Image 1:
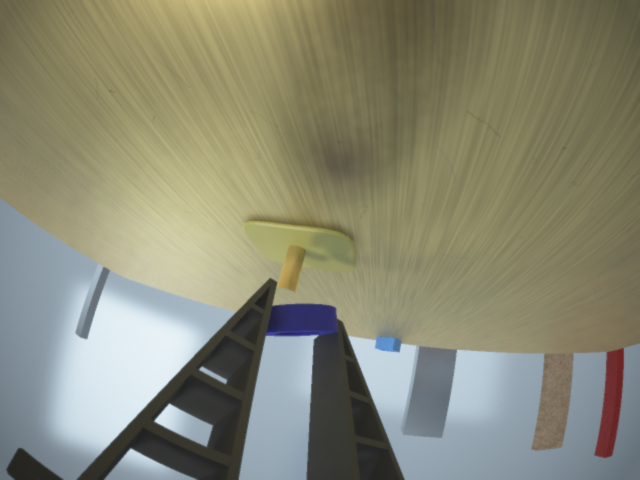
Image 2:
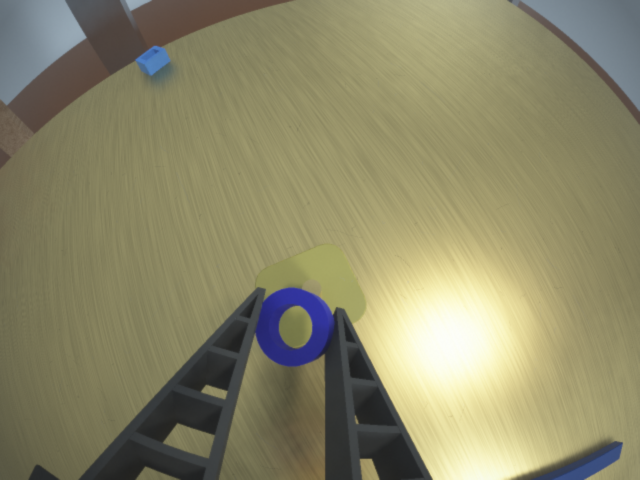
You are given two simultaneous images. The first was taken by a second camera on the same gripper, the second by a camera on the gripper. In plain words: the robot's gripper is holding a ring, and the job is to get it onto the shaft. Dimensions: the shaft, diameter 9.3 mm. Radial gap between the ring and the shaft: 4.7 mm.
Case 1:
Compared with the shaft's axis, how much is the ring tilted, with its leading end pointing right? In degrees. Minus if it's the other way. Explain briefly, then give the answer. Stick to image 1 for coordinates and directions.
Leading end at (297, 310)
10 mm back along its center line: (298, 334)
If it were straight, that would be at (291, 333)
The difference has a component of 6.6 px right
At about 2.47 px/mm, that's 6.6 / 2.47 = 2.7 mm
Its rear end leans asin(2.7 / 10) = 16° that way, so its leading end points left
Answer: -16

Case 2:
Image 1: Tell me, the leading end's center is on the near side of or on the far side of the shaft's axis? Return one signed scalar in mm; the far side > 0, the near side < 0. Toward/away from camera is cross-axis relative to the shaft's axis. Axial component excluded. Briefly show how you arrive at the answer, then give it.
Leading end at (297, 310), shaft at (286, 291)
Gap along the axis ≈ 10.8 mm
Pushed straight on, it lands at (303, 285)
Its miss has a component of 9.2 px to the near side
Scale that way ≈ 0.5 px/mm
Offset = 9.2 / 0.5 = 18.4 mm
Answer: -18.4

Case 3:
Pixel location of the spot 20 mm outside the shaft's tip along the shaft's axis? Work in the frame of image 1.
(275, 330)

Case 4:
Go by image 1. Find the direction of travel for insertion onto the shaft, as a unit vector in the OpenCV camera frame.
[0.21, -0.89, 0.41]

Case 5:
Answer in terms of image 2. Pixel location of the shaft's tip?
(311, 288)

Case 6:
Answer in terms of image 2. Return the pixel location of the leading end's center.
(298, 327)

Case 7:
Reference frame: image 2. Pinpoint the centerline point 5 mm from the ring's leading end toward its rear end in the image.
(294, 327)

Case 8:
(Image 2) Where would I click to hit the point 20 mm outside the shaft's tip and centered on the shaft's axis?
(309, 280)

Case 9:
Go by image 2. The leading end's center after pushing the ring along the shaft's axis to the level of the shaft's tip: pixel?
(301, 328)
